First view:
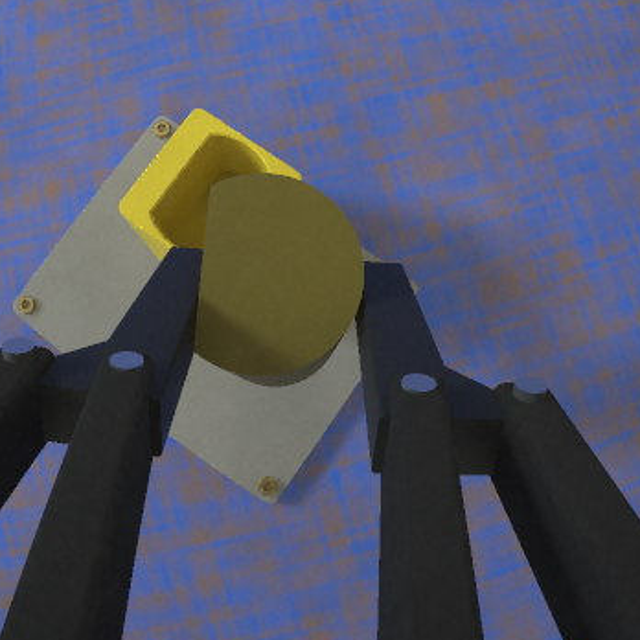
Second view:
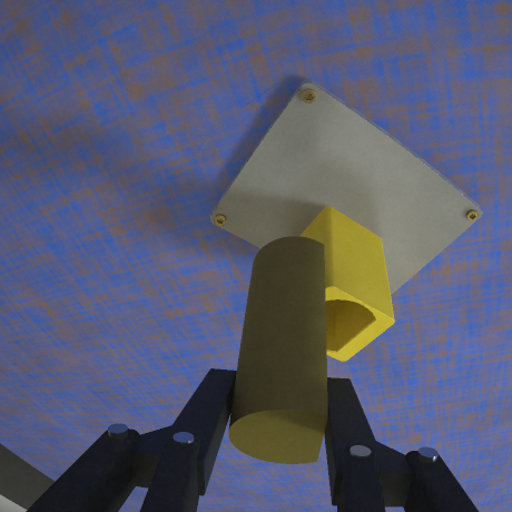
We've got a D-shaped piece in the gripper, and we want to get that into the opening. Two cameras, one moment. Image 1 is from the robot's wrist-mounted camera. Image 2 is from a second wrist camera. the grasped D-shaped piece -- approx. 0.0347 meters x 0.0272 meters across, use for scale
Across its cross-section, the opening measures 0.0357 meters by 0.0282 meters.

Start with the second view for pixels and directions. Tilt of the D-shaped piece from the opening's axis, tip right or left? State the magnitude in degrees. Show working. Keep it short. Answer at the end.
Tip at (295,271)
50 mm back along its center line: (291,374)
If it were straight, that would be at (289,374)
The difference has a component of 1.7 px right
At about 3.11 px/mm, that's 1.7 / 3.11 = 0.5 mm
Its back end leans asin(0.5 / 50) = 1° that way, so its tip points left
=> left, 1 degree

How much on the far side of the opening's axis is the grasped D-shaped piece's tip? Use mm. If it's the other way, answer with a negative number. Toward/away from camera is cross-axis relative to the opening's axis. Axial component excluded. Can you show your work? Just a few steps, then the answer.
The second view: tip at (295,271), opening at (337,327)
The first view: tip at (274,322), opening at (209,192)
Let g be the gap along the axis, d the offset away from the second view's camera, and s the offset to the right in the second view
s ≈ -18.0 mm
In the second view it looks -22.9 mm out along the axis: 0.75 g + 0.66 d + 0.04 s = -22.9
In the first view it looks -38.0 mm out along the axis: 0.31 g + 0.89 d + 0.32 s = -38.0
Solving: g = 3.3 mm, d = -37.4 mm
=> -37.4

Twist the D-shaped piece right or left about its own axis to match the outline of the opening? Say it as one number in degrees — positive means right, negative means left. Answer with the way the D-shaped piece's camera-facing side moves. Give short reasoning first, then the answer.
Across its tip, its midline runs from (261,269) to (329,273)
Matched to the opening, that would run from (266,256) to (323,285)
So it's rolled about 30° left
=> +30

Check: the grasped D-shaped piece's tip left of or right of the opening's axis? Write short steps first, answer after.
Tip at (295,271), opening at (337,327)
Gap along the axis ≈ 2.9 mm
Pushed straight in, it lands at (296,266)
Its miss has a component of 41.8 px left
Scale that way ≈ 2.32 px/mm
Offset = 41.8 / 2.32 = 18.0 mm
=> left
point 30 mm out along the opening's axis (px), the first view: (197,156)
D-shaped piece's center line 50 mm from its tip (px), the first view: (266,293)
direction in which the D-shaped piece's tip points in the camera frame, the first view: [-0.03, 0.34, 0.94]
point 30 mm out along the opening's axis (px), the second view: (338,381)
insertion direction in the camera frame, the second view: [0.03, -0.73, 0.68]
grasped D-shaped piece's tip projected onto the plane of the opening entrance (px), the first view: (274,323)

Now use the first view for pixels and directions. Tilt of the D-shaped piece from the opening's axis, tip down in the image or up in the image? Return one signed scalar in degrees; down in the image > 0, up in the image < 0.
0
